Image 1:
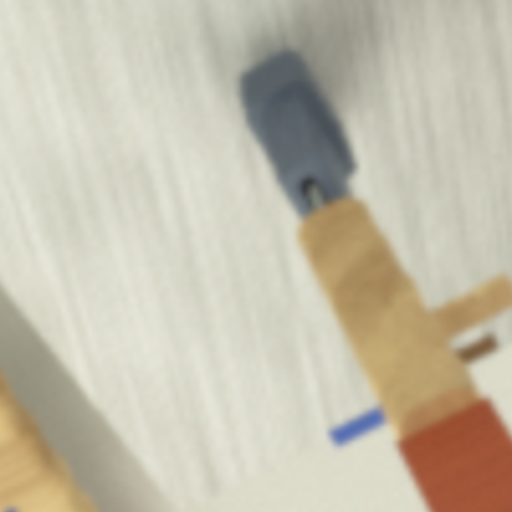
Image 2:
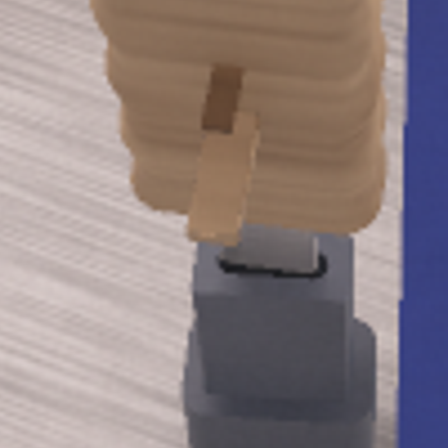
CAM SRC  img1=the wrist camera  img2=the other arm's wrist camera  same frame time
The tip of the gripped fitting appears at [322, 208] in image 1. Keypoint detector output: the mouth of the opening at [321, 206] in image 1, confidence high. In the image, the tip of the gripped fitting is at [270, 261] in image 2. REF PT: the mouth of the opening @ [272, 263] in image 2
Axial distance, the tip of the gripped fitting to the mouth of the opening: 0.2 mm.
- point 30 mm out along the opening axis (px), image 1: [359, 330]
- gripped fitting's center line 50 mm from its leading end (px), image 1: [436, 414]
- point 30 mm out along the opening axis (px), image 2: [258, 64]
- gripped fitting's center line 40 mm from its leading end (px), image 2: [243, 32]
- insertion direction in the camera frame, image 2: [0.01, 0.65, 0.76]
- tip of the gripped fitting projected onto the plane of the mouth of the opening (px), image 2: [270, 262]
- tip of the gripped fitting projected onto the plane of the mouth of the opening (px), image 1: [321, 208]

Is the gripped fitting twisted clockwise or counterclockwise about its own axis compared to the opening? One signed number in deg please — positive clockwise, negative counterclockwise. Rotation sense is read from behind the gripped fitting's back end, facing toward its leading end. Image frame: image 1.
4.1

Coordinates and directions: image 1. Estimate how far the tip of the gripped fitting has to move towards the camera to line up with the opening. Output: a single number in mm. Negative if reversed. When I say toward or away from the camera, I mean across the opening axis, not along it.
0.2

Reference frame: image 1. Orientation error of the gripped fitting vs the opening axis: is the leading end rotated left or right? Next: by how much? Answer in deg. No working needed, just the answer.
left, 5.6°

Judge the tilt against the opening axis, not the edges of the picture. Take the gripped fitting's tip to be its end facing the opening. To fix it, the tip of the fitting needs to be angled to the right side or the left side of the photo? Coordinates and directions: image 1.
It needs to be angled to the right side.

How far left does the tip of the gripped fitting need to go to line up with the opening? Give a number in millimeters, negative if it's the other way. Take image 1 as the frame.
0.0

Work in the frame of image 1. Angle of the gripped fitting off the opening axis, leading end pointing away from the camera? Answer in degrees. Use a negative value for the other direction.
1.2

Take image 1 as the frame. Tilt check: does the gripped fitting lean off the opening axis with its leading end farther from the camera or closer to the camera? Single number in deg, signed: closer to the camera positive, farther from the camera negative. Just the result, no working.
-1.2
